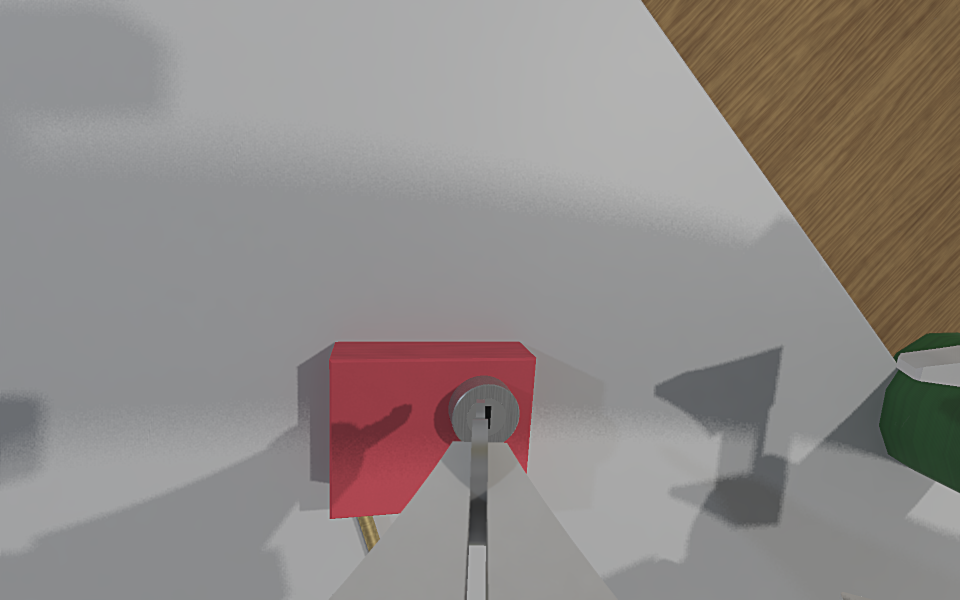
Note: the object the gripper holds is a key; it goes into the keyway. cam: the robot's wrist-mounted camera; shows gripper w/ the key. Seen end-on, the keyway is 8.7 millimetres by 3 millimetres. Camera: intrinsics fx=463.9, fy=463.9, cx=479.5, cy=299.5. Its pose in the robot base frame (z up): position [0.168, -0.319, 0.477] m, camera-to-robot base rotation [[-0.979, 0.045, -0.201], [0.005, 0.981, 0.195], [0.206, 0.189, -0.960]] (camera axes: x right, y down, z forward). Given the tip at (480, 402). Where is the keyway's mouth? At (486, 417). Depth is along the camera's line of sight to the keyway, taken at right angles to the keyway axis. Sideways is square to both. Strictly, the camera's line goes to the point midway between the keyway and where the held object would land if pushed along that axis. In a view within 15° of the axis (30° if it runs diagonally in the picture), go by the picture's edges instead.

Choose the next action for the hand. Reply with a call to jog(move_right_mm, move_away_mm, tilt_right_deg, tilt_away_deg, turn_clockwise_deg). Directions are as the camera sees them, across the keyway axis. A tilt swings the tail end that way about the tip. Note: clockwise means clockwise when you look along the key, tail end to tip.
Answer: jog(-0.5, 16.8, 15, -2, 3)
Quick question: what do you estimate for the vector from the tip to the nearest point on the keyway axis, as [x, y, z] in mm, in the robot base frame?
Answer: [-6.6, 15.4, 0.0]
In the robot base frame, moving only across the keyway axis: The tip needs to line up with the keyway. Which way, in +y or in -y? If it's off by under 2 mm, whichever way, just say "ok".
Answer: +y
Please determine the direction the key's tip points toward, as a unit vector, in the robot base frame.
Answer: [-0.22, -0.13, -0.97]
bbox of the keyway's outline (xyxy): [481, 405, 491, 429]
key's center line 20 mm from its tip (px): (479, 444)
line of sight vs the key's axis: 31°
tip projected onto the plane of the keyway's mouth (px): (467, 377)
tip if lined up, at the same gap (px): (502, 448)
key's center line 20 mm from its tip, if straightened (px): (496, 434)
